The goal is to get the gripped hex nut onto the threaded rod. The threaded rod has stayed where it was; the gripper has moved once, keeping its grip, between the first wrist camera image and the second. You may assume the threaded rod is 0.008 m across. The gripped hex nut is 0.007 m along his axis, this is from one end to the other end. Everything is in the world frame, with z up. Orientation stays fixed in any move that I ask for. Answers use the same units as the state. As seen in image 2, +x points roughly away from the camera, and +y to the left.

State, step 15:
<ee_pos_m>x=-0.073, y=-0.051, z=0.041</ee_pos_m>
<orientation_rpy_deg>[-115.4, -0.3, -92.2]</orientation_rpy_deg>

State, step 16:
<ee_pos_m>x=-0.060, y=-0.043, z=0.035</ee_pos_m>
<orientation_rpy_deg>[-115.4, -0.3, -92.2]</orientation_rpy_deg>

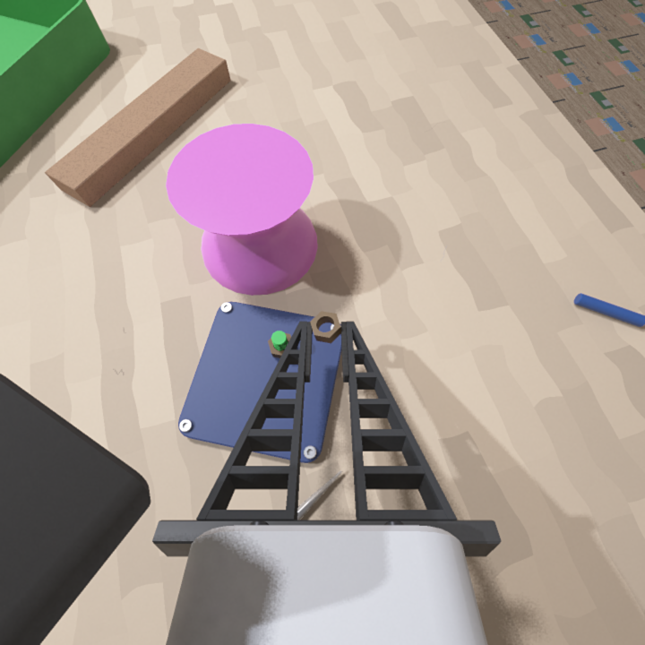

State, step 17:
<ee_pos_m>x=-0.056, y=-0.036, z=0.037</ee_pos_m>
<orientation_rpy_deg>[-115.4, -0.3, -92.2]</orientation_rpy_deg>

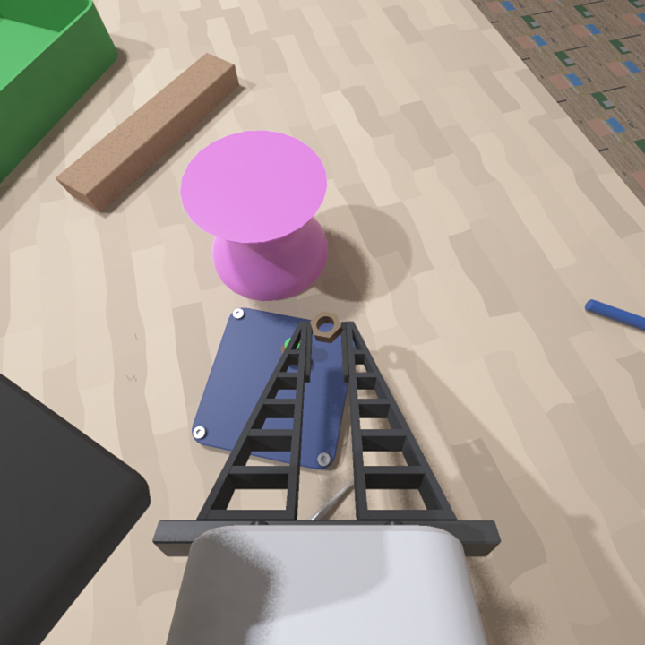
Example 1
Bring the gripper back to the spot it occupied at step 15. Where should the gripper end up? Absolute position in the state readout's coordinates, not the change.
x=-0.073, y=-0.051, z=0.041

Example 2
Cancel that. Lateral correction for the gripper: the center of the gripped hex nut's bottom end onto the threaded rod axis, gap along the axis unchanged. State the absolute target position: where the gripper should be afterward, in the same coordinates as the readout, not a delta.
x=-0.057, y=-0.018, z=0.037

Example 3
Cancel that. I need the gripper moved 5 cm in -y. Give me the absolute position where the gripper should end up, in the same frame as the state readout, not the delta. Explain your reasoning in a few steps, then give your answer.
Now at x=-0.056, y=-0.036, z=0.037
Move by x=0.000, y=-0.050, z=0.000
x: -0.056 + 0.000 = -0.056
y: -0.036 - 0.050 = -0.086
z: 0.037 + 0.000 = 0.037
So: x=-0.056, y=-0.086, z=0.037
